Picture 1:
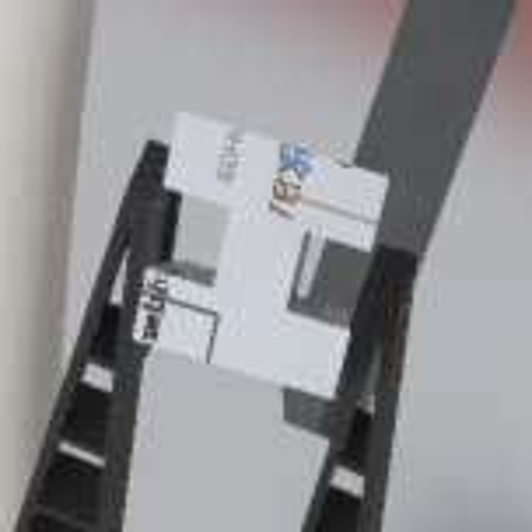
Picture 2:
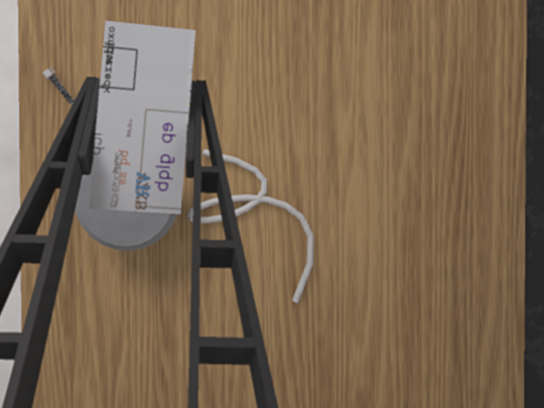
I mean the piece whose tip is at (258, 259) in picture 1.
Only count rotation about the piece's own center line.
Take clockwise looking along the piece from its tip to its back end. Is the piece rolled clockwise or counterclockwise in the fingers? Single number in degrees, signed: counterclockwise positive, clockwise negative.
6

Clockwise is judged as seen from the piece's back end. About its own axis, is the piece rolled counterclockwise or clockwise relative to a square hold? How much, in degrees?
Clockwise, 6°

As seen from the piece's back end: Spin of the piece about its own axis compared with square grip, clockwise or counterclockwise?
Clockwise
